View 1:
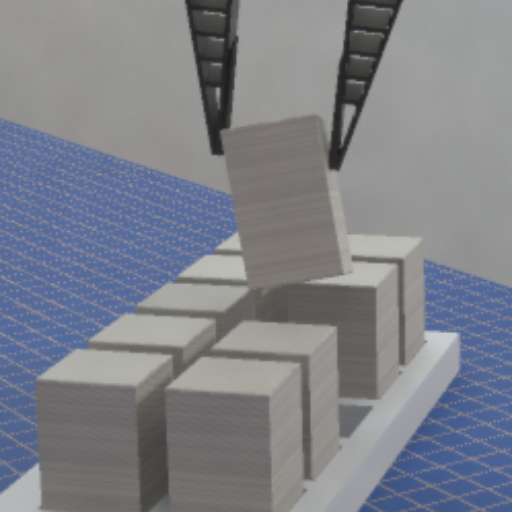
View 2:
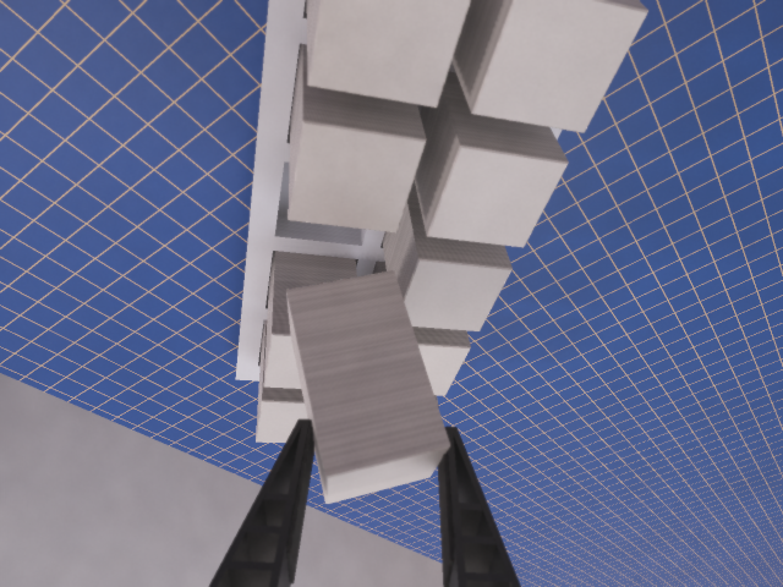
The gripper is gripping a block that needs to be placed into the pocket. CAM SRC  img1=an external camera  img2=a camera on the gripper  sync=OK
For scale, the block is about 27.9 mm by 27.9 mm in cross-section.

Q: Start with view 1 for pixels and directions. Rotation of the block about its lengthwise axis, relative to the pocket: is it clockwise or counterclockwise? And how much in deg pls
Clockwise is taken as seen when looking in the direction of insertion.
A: counterclockwise, 10.3°
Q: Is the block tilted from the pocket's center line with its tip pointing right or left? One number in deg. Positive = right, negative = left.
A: 8.8
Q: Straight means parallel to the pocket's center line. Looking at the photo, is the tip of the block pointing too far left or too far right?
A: It's pointing too far right.
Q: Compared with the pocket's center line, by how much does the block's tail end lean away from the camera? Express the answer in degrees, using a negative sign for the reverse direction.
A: 14.2
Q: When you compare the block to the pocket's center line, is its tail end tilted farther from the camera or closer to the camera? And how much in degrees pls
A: farther, 14.2°
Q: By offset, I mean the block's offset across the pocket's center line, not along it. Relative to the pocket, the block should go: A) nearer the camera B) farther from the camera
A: A
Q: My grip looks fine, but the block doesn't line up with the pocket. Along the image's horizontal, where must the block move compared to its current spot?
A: To the right of it.
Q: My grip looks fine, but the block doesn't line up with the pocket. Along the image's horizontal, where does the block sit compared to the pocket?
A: To the left of it.
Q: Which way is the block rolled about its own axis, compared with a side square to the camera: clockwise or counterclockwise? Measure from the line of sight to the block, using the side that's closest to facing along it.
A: clockwise
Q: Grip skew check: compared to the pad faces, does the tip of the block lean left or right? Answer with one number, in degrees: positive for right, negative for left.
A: 17.7
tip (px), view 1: (302, 281)
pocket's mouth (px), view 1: (313, 418)
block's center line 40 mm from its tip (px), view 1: (278, 148)
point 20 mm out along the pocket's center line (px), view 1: (312, 354)
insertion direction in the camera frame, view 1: [0.02, 0.97, 0.23]
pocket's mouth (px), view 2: (326, 206)
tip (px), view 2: (339, 305)
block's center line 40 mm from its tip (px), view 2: (376, 447)
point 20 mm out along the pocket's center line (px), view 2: (327, 248)
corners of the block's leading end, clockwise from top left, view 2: (285, 288), (393, 269), (384, 320), (290, 338)
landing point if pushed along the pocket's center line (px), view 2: (333, 208)
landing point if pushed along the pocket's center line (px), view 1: (305, 417)
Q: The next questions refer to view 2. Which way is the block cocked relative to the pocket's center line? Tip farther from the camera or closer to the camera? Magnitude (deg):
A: closer, 13.4°
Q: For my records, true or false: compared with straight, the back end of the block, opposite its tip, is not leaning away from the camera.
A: False
